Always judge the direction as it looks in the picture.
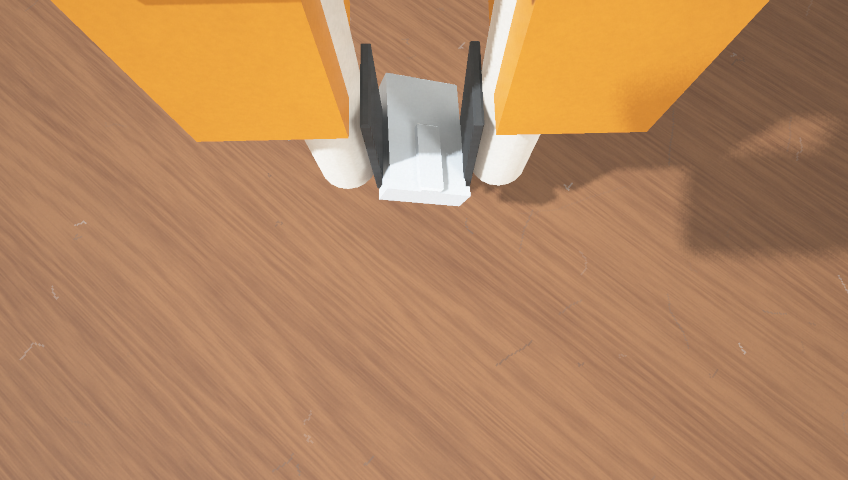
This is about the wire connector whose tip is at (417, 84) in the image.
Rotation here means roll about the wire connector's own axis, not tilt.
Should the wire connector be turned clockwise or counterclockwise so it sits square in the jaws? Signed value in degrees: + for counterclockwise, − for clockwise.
21
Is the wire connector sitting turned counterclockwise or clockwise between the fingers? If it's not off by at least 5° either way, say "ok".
clockwise
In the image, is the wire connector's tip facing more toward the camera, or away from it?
away
